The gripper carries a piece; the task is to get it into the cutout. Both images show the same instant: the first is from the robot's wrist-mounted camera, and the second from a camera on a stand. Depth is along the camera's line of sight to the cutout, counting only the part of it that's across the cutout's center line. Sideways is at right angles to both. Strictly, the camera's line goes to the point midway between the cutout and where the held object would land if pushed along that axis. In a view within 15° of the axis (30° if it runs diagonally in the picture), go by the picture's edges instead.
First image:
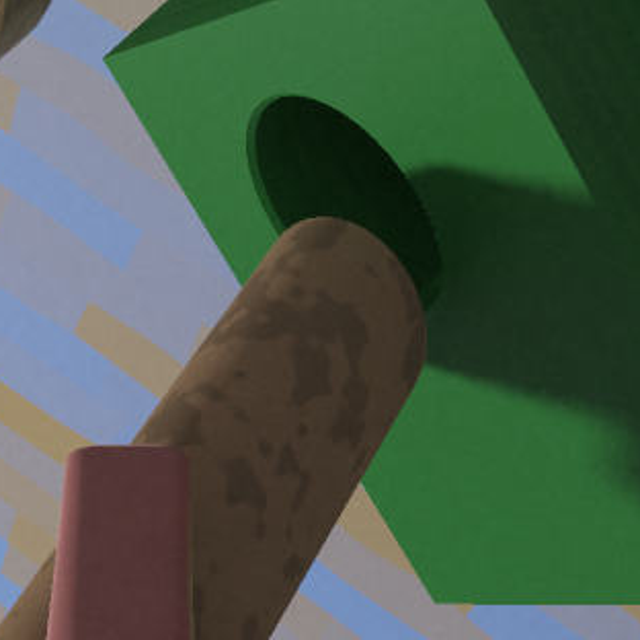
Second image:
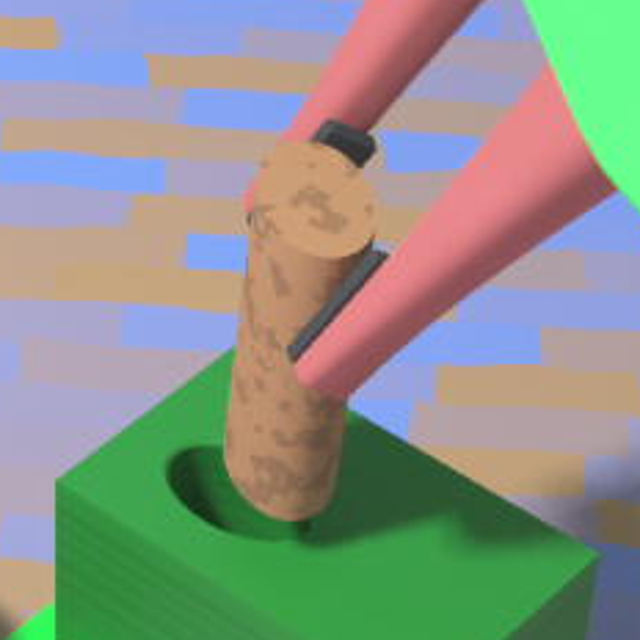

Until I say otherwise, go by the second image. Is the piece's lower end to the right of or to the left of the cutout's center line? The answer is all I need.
Right

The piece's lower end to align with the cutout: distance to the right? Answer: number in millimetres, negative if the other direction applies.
-4.2

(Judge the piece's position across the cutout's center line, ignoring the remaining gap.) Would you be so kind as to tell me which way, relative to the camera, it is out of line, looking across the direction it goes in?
Toward the camera

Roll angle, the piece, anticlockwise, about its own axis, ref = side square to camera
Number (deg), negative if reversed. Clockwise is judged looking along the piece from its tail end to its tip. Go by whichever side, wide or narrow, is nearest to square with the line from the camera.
18

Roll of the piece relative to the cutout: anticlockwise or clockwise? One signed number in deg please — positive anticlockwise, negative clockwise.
-38

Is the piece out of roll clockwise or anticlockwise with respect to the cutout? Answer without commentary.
Clockwise

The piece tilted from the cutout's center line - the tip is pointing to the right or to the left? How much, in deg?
Left, 3°

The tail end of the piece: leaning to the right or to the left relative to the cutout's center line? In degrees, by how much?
Right, 3°

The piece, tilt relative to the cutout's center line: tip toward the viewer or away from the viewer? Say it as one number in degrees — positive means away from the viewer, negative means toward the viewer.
2
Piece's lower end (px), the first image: [342, 319]
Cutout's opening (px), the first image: [344, 213]
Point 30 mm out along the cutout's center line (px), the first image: [105, 509]
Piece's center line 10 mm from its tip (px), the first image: [274, 423]
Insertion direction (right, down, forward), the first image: [0.52, -0.49, 0.70]
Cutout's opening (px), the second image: [240, 489]
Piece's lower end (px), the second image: [279, 460]
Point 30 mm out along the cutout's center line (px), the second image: [251, 290]
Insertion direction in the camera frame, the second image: [0.00, 0.77, 0.64]
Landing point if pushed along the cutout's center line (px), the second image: [276, 502]
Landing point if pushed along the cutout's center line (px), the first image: [385, 261]
